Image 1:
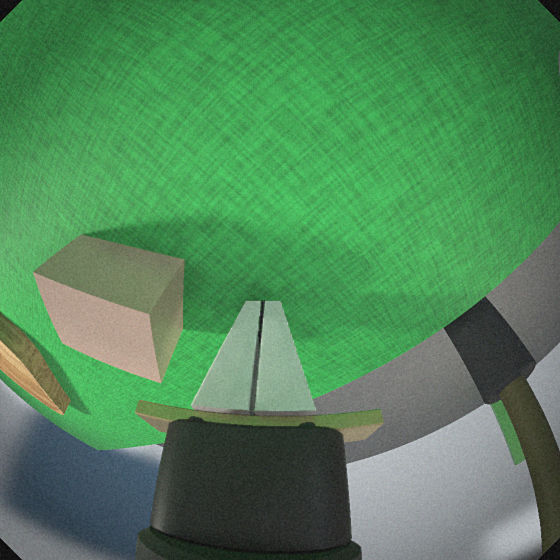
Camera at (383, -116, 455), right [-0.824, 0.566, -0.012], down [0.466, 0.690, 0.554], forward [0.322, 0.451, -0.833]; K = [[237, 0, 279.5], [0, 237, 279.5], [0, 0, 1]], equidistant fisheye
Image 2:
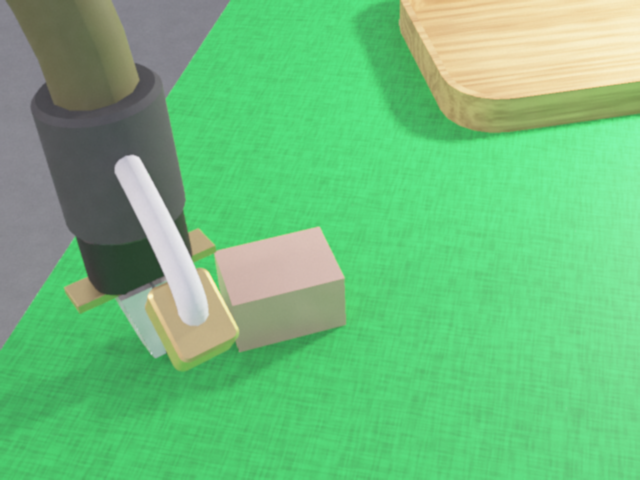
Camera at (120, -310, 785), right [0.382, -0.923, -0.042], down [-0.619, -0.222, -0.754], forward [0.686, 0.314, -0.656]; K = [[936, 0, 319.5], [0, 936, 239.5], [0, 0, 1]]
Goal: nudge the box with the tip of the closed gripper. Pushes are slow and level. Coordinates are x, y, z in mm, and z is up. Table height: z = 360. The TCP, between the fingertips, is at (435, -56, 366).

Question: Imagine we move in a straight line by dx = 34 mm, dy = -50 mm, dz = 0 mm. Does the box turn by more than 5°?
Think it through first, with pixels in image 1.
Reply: The push goes from (264, 312) to (151, 276).
In image 1, it goes mostly left.
The center of mass is at (112, 306). Projected to the push's height, it's at (125, 289).
The push's line passes above the center of mass.
Pushing left, above the center of mass, turns it counterclockwise.
Answer: Yes.
